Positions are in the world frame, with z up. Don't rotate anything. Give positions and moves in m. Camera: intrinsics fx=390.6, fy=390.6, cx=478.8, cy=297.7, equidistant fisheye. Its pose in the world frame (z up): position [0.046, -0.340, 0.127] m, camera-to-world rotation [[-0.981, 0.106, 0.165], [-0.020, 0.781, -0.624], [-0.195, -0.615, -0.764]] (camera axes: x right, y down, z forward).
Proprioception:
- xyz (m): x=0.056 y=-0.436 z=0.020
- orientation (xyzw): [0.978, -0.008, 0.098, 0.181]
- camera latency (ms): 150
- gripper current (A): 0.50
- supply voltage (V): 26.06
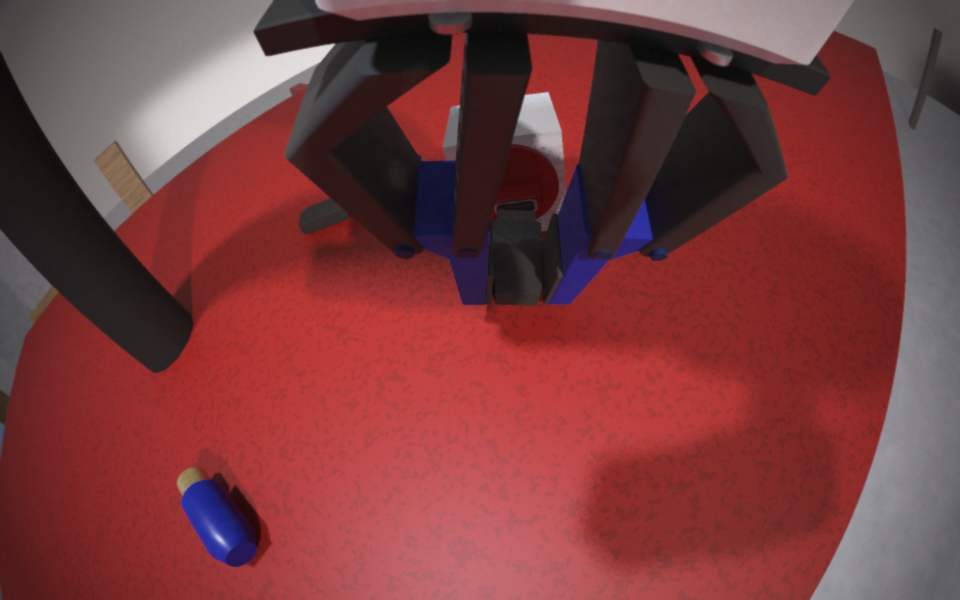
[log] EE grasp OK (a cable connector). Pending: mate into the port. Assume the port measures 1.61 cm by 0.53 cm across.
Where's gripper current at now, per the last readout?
0.50 A
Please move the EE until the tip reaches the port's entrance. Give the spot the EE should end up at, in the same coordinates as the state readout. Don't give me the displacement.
x=0.056 y=-0.440 z=0.020
